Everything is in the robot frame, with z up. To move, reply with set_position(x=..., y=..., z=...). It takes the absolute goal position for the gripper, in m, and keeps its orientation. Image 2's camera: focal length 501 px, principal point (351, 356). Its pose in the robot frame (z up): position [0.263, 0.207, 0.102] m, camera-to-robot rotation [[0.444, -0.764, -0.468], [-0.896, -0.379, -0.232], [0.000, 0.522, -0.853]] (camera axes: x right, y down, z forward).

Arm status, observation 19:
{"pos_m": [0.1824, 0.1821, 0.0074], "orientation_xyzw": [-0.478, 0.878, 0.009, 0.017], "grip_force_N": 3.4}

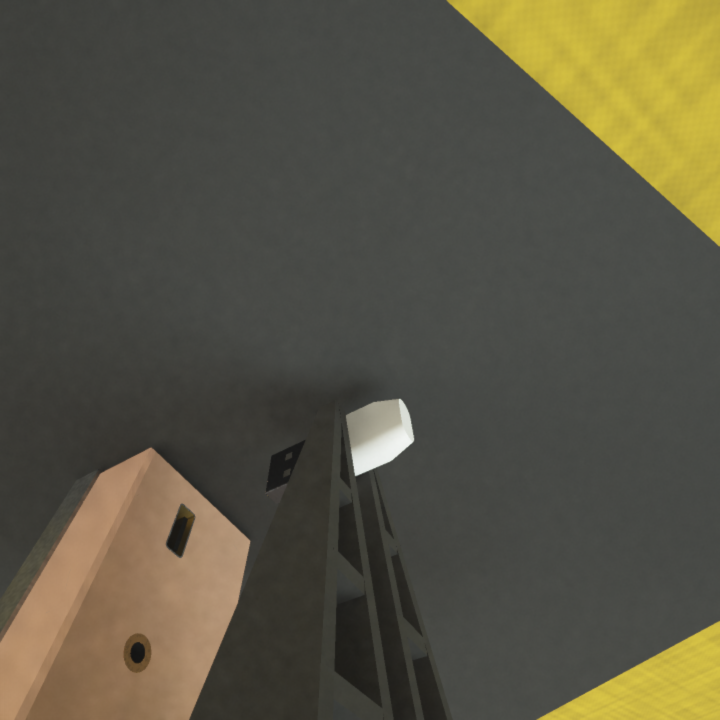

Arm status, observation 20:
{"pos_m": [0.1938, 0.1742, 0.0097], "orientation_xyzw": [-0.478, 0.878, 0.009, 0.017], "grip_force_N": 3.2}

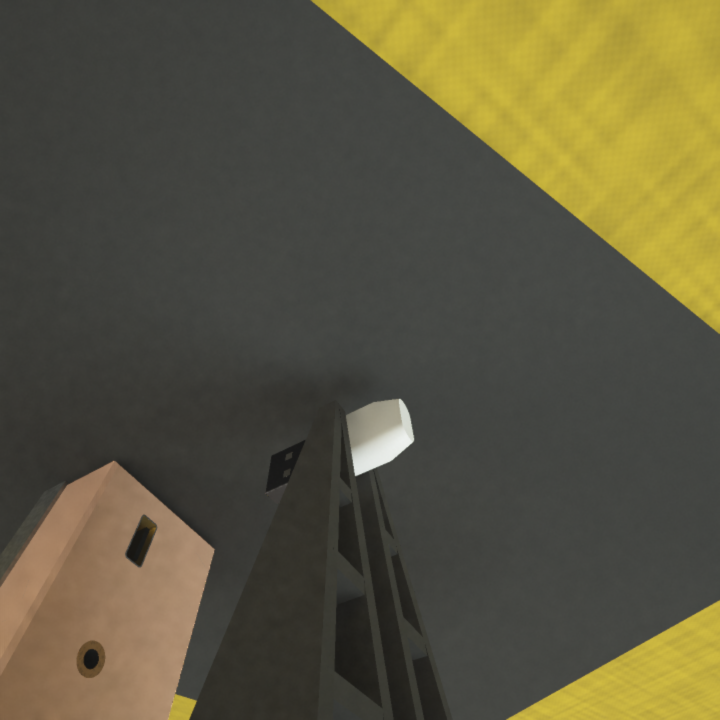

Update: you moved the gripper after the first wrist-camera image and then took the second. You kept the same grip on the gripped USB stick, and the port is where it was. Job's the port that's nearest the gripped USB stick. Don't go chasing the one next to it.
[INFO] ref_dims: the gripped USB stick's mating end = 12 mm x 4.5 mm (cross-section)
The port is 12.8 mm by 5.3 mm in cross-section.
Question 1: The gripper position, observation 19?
[0.1824, 0.1821, 0.0074]
